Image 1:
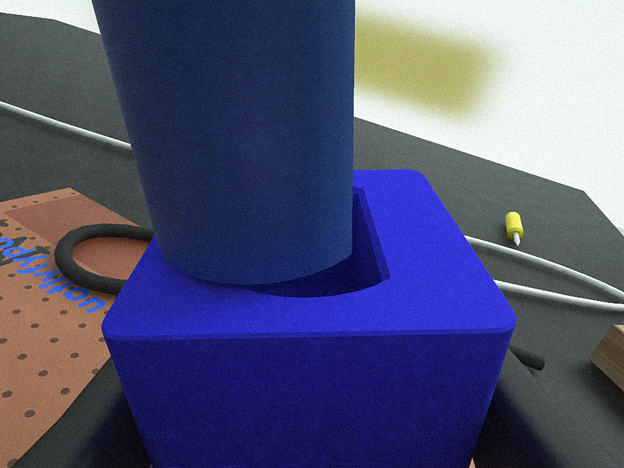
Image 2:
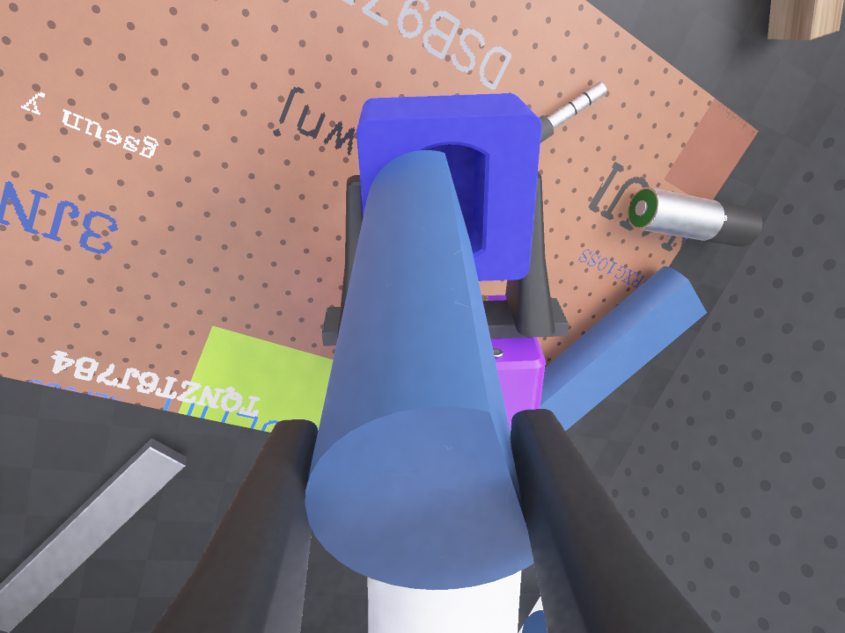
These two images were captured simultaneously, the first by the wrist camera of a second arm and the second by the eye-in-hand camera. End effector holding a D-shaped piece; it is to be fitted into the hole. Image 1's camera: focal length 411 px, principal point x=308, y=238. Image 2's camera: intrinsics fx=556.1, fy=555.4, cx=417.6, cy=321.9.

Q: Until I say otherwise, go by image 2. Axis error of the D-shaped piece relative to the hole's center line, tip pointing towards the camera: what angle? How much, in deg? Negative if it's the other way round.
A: -0.4
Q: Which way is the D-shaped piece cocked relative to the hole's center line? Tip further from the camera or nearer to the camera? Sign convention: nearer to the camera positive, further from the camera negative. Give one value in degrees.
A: -0.4
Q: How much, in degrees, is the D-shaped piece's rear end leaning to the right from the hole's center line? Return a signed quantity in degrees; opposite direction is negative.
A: -1.5
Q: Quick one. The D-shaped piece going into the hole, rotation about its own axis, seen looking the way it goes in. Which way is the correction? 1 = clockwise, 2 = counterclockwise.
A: 1
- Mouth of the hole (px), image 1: x=307, y=226
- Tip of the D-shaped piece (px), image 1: x=265, y=221
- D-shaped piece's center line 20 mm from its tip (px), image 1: x=251, y=94
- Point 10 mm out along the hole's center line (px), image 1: x=306, y=169
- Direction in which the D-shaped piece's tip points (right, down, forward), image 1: [0.04, 0.86, 0.51]
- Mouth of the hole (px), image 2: x=449, y=206
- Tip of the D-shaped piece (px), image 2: x=425, y=209
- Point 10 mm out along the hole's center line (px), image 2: x=452, y=219
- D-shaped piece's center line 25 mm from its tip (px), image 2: x=427, y=245
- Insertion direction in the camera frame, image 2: [-0.03, -0.53, 0.85]
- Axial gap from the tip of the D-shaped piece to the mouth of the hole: 1.2 mm
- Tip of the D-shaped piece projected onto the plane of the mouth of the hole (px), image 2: x=425, y=208
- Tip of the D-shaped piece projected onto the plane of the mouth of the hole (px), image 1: x=265, y=228
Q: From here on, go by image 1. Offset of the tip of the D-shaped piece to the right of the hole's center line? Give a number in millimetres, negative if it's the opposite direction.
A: -6.8
